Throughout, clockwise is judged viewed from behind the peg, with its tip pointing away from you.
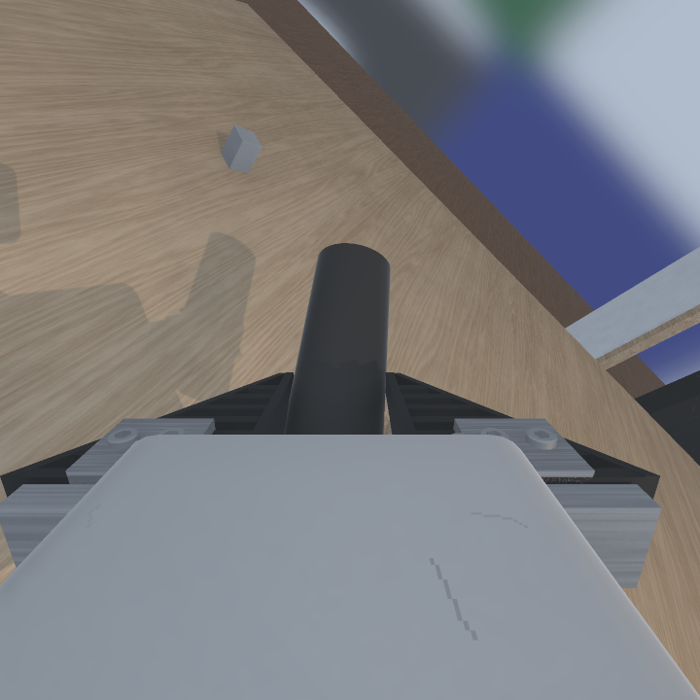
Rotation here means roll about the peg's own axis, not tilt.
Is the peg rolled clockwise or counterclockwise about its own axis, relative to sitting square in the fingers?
Clockwise

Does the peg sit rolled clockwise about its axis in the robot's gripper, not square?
Yes
